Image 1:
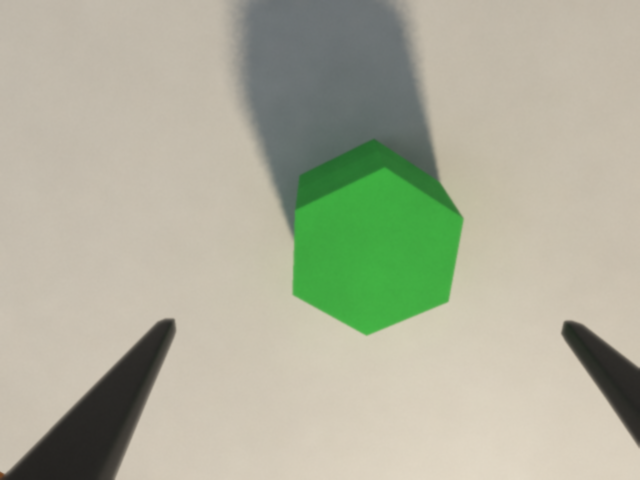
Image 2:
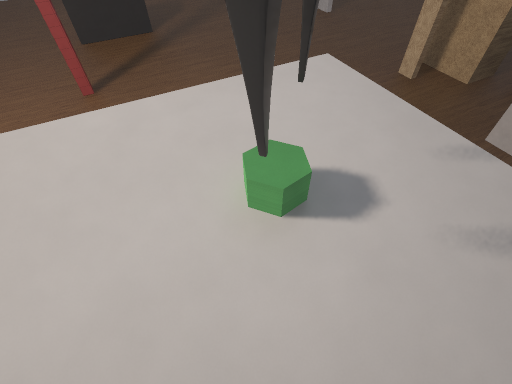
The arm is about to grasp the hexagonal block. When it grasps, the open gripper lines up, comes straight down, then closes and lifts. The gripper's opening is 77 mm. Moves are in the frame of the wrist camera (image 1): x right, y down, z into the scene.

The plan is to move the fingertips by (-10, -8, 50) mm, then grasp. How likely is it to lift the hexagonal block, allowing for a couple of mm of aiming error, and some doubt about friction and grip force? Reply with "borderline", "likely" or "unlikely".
borderline

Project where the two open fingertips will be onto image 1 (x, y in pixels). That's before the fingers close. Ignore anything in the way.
(188, 271) and (449, 272)

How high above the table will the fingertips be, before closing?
16 mm
